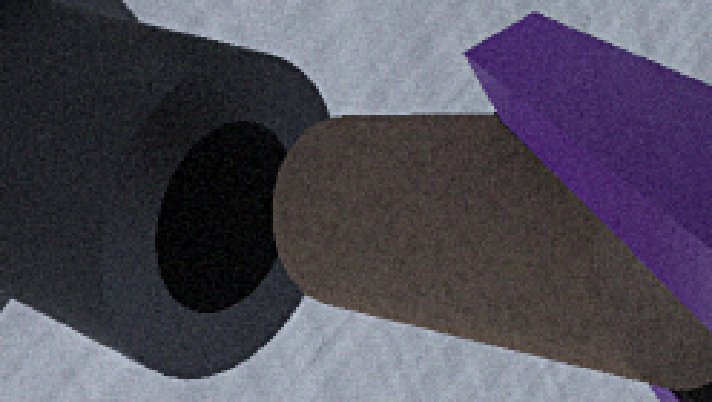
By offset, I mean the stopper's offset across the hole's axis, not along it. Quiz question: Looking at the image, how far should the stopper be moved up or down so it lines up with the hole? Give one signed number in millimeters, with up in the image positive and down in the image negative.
-3.8 mm
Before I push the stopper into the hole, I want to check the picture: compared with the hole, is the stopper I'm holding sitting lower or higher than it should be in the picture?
higher
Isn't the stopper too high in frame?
Yes
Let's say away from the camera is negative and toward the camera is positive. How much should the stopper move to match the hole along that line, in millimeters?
+3.2 mm
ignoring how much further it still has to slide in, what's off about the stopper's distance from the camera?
it's too far
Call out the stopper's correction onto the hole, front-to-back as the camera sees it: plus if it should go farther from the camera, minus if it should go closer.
-3.2 mm
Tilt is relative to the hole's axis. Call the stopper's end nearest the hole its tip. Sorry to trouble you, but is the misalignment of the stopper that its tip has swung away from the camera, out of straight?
Yes
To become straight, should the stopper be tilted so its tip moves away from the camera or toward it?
It should be tilted so its tip moves toward the camera.
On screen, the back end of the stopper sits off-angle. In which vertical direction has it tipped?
Up
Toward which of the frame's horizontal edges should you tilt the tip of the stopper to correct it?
Toward the top edge
